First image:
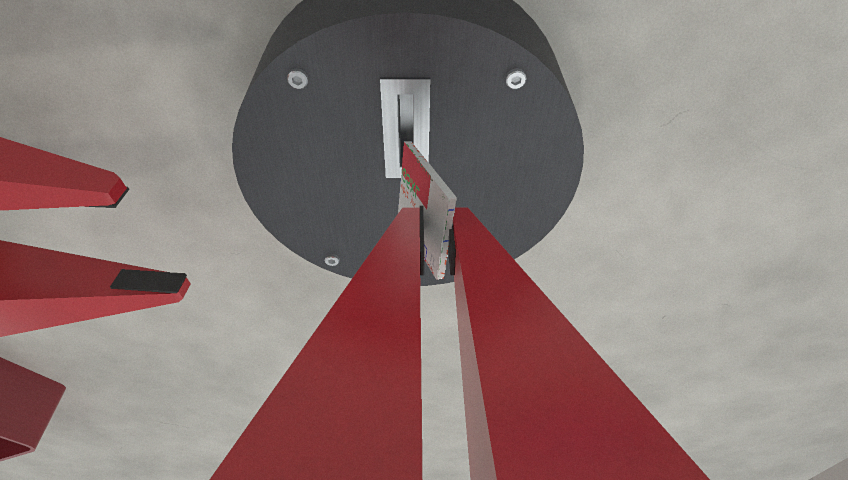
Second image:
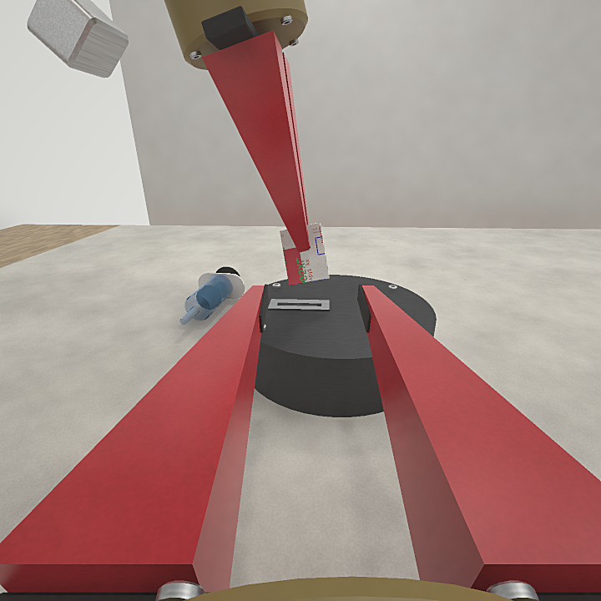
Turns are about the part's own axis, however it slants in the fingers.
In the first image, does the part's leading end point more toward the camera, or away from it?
away

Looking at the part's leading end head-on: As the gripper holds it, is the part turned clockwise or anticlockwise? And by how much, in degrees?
anticlockwise, 6°
